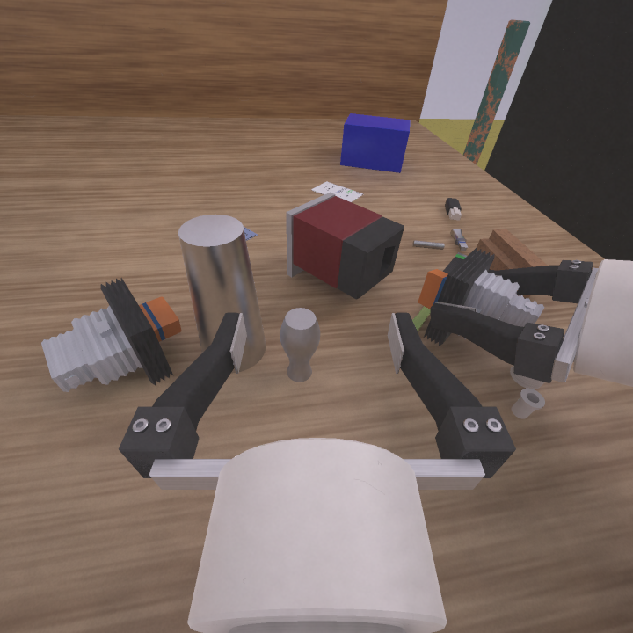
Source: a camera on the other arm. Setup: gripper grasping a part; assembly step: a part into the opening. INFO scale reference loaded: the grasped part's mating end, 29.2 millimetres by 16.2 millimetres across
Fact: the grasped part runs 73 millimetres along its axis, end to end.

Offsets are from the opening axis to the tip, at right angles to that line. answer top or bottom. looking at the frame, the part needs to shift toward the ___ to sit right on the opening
top
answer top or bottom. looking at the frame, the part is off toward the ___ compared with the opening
bottom
